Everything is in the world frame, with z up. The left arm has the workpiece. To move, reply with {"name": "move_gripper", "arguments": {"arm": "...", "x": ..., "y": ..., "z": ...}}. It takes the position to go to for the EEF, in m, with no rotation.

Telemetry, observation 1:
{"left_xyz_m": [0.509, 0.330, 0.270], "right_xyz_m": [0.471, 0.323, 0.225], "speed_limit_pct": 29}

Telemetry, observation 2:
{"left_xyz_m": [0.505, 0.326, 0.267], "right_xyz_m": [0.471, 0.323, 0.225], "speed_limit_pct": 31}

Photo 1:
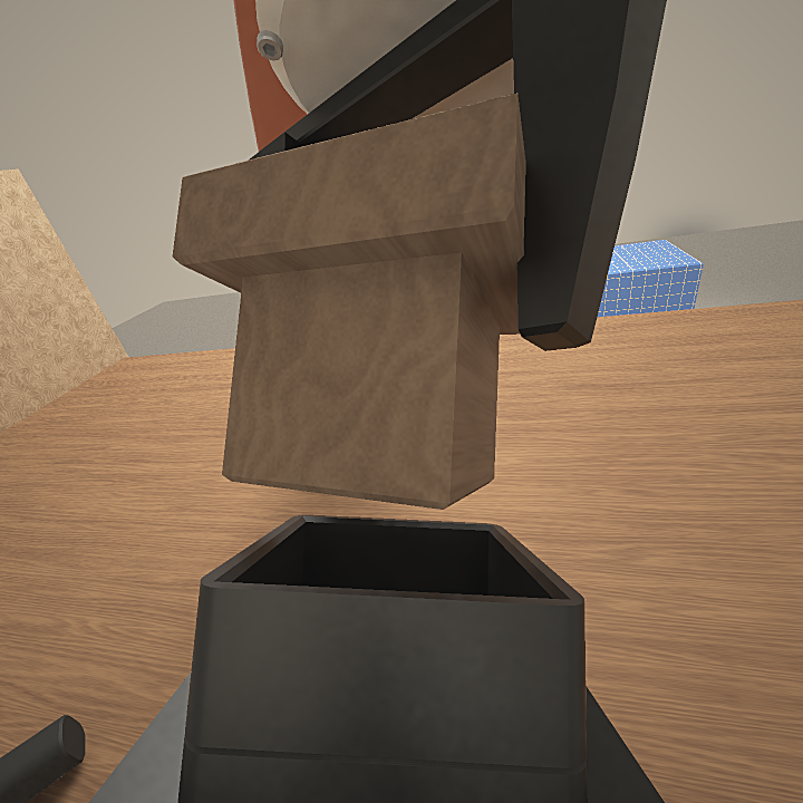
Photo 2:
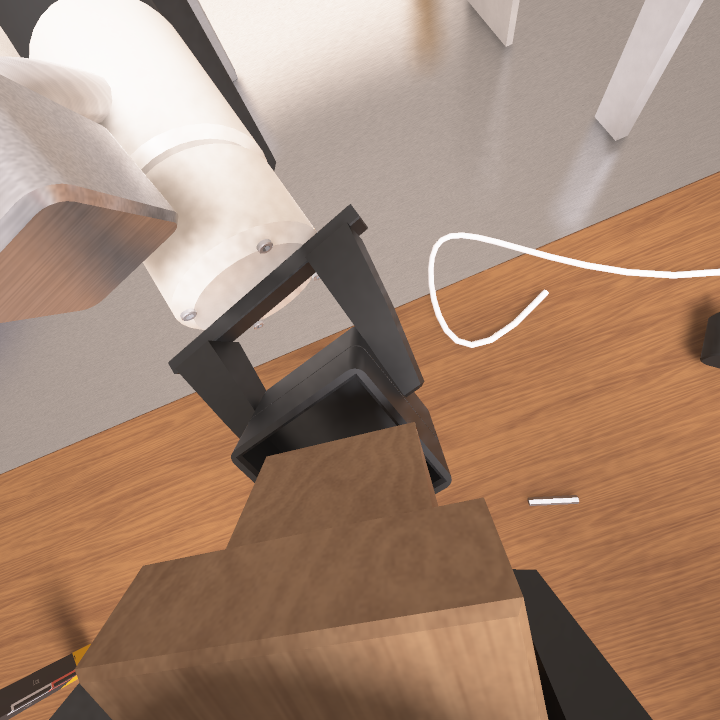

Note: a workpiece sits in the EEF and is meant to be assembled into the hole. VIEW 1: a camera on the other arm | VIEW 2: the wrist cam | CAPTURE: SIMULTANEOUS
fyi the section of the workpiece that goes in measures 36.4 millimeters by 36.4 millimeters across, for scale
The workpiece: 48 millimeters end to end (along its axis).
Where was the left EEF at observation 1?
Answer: [0.509, 0.330, 0.270]
